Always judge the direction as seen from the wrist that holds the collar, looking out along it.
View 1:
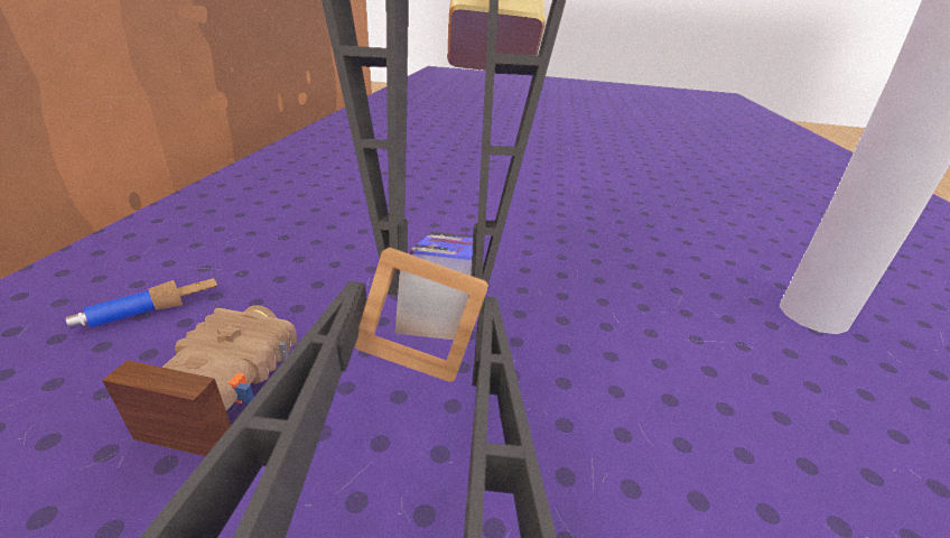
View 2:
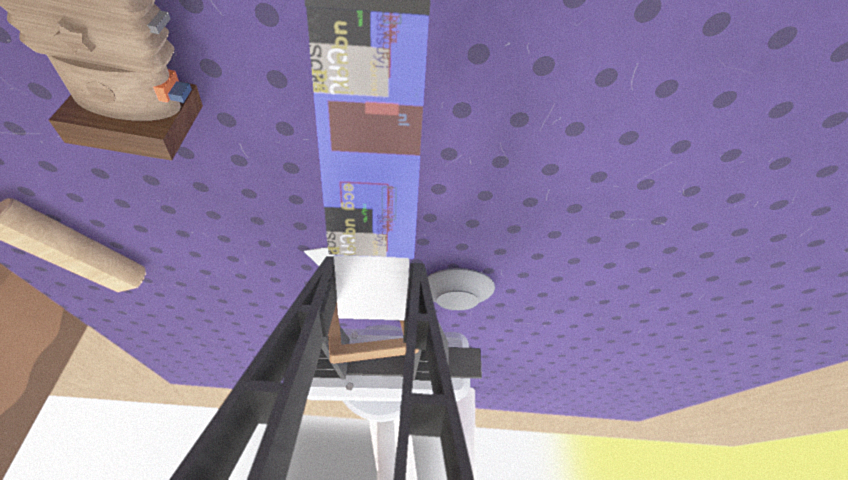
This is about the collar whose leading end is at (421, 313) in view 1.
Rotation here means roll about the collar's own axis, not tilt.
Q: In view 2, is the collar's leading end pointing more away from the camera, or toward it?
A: toward
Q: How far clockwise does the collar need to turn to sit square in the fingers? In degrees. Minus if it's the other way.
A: -13
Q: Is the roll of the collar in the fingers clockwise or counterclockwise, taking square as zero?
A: clockwise
